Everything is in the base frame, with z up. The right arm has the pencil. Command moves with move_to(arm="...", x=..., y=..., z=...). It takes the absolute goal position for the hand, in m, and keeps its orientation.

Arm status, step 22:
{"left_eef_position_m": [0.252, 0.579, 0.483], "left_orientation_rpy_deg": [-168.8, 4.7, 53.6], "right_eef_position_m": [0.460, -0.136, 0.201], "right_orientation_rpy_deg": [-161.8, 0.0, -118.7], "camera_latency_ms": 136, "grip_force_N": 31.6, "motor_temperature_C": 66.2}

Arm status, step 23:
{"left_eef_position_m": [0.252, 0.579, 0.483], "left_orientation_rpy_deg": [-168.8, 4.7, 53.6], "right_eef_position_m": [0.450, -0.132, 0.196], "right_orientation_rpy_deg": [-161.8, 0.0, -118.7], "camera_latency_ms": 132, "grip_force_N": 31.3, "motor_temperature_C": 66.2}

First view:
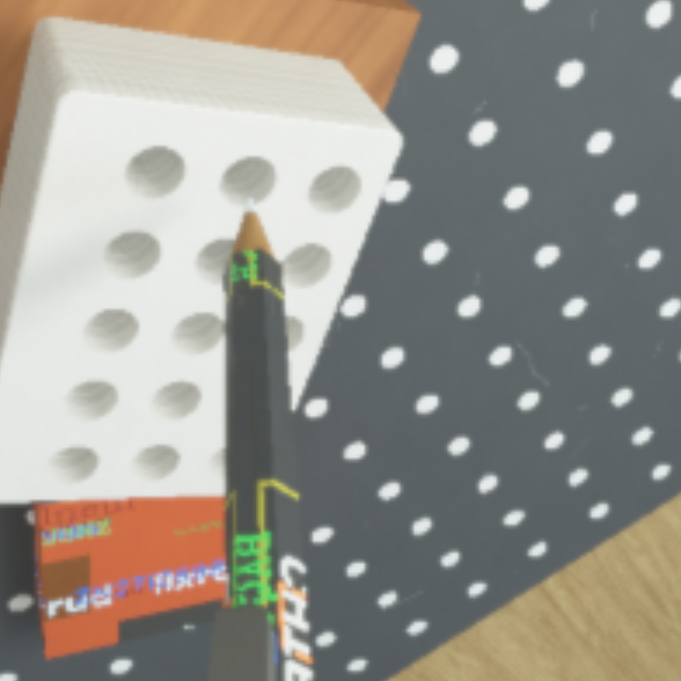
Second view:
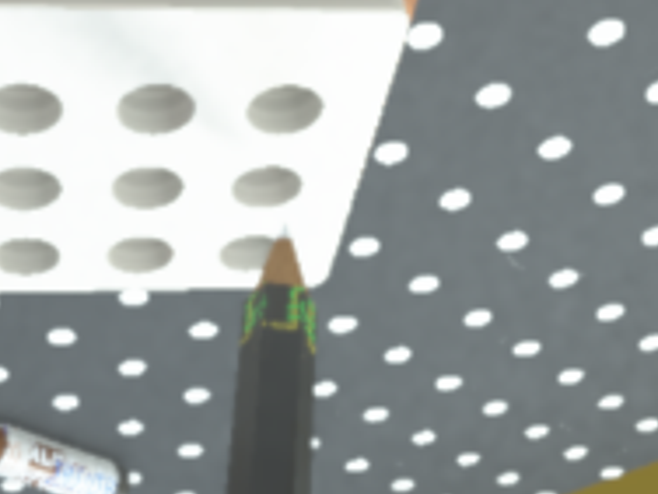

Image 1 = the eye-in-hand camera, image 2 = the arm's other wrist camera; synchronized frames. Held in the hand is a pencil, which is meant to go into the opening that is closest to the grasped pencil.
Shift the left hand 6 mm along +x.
move_to(arm="left", x=0.258, y=0.579, z=0.483)
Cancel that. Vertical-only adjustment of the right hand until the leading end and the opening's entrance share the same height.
move_to(arm="right", x=0.450, y=-0.132, z=0.187)
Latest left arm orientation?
[-168.8, 4.7, 53.6]
